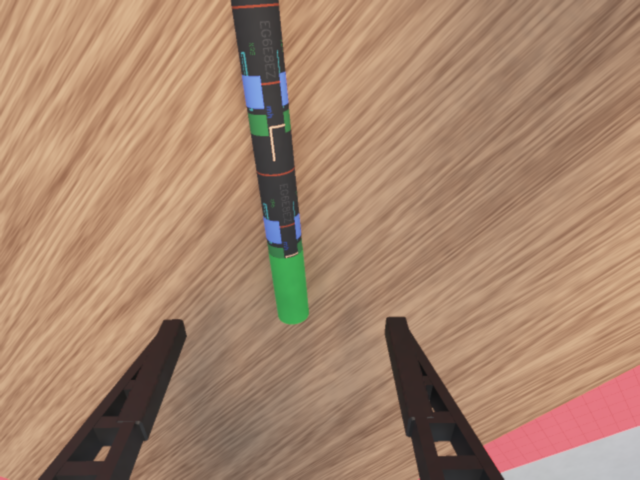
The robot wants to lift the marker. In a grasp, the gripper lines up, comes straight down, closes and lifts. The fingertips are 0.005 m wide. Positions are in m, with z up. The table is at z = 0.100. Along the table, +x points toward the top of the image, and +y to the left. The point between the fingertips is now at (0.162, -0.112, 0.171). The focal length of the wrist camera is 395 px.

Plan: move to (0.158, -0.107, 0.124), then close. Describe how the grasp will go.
The fingers miss it, and close on air.

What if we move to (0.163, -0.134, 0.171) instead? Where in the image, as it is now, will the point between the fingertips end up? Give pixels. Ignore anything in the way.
(356, 321)

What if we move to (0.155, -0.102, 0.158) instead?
(260, 313)

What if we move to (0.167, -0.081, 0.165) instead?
(191, 302)

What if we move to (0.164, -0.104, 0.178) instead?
(260, 337)
